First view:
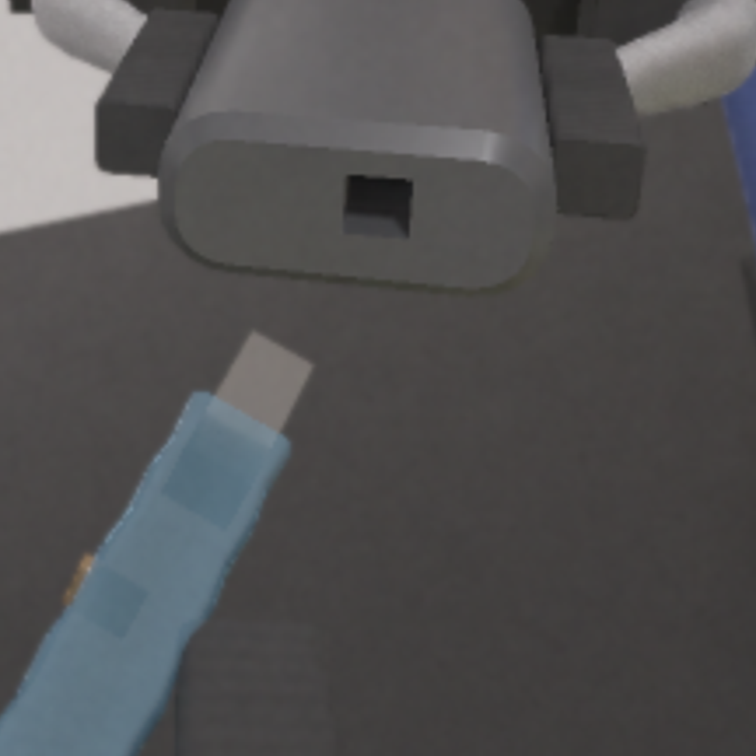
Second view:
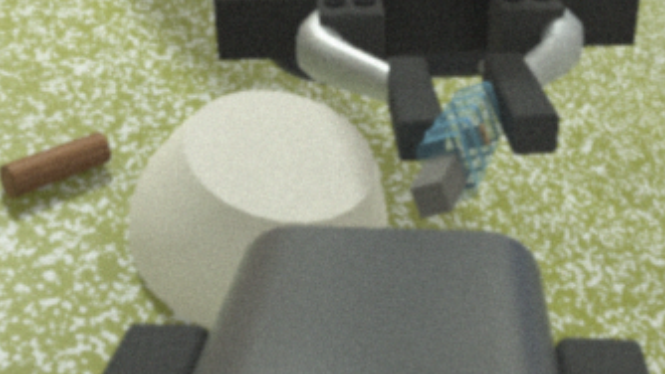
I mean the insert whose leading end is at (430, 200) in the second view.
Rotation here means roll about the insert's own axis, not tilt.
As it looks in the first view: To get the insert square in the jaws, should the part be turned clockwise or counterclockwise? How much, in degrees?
Counterclockwise, 19 degrees
